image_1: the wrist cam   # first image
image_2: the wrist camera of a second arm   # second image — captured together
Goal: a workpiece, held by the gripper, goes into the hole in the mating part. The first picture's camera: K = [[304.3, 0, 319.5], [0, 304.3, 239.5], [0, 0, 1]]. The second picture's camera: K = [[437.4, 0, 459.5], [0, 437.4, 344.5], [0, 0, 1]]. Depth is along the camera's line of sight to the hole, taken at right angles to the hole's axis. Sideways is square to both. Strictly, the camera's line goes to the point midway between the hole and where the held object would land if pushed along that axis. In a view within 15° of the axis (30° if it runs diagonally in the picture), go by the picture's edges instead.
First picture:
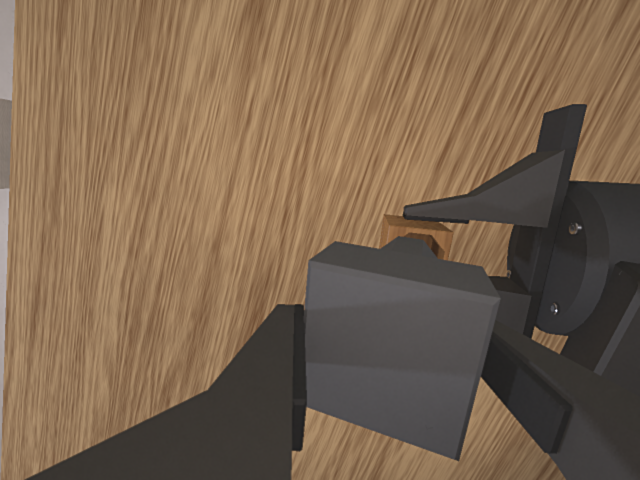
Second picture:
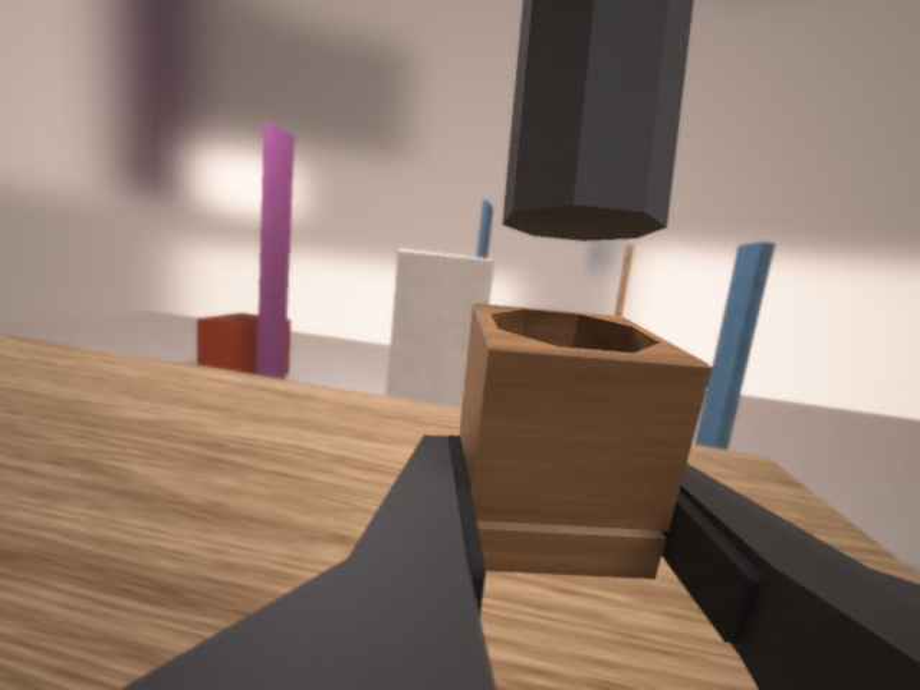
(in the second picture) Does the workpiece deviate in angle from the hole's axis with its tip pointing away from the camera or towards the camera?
Towards

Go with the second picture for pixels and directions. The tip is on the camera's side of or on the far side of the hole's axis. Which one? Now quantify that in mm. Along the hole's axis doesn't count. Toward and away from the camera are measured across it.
Far side, 6.1 mm

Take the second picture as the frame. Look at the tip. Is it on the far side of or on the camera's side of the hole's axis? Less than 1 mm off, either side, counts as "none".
Far side

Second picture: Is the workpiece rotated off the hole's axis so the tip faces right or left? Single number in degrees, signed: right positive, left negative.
4

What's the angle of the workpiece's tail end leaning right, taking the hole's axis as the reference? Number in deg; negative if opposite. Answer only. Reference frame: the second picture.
-4

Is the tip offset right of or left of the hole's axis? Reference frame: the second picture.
Left

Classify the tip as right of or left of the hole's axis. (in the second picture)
Left
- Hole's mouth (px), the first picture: [416, 258]
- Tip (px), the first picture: [406, 265]
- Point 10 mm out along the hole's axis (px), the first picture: [420, 266]
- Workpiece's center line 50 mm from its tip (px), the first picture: [390, 327]
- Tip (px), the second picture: [579, 226]
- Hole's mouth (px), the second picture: [570, 327]
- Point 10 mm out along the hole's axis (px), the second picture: [582, 255]
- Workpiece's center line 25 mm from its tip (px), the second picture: [598, 47]
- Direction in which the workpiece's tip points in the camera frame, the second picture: [-0.09, 0.99, 0.07]
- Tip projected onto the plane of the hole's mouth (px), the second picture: [564, 318]
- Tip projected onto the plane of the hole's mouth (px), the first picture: [401, 255]
